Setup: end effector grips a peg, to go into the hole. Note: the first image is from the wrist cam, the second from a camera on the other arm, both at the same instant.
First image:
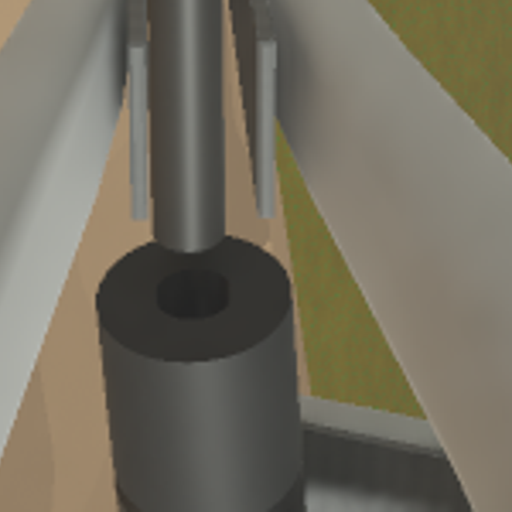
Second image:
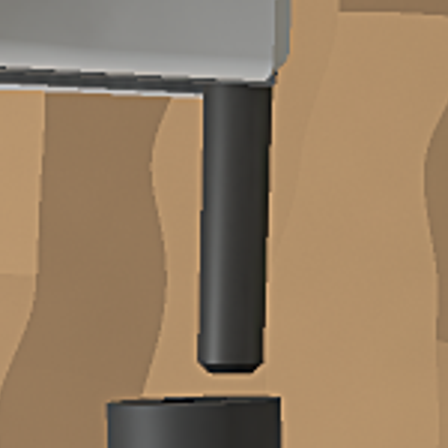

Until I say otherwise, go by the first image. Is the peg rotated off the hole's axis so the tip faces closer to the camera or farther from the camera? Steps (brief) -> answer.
Tip at [188, 240]
20 mm back along its center line: [185, 38]
If it were straight, that would be at [171, 42]
The difference has a component of 3.9 px farther from the camera
At about 5.53 px/mm, that's 3.9 / 5.53 = 0.7 mm
Its tail end leans asin(0.7 / 20) = 2° that way, so its tip points closer to the camera
Final answer: closer
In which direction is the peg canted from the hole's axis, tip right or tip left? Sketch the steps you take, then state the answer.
Tip at [188, 240]
20 mm back along its center line: [185, 38]
If it were straight, that would be at [171, 42]
The difference has a component of 14.7 px right
At about 11.37 px/mm, that's 14.7 / 11.37 = 1.3 mm
Its tail end leans asin(1.3 / 20) = 4° that way, so its tip points left
Final answer: left
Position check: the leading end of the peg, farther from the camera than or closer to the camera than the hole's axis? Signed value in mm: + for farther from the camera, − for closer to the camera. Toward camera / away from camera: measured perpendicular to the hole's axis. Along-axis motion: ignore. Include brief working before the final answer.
The first image: tip at [188, 240], hole at [193, 293]
The second image: tip at [230, 372], hole at [193, 400]
Let g be the gap along the axis, d the offset away from the first image's camera, and s the offset to the right in the first image
s ≈ 0.0 mm
In the first image it looks 4.5 mm out along the axis: 0.8 g + 0.61 d = 4.5
In the second image it looks 3.8 mm across the axis (right is positive): 0.95 d + 0.3 s = 3.8
Solving: g = 2.6 mm, d = 4.0 mm
Final answer: 4.0
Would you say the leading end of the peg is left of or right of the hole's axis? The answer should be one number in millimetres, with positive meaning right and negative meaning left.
0.0
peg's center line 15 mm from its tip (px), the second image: [234, 219]
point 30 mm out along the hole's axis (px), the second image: [184, 90]
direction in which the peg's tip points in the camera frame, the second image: [-0.02, 0.99, 0.17]
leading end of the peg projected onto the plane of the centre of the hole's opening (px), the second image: [230, 398]
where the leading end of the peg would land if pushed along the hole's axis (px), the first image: [190, 265]
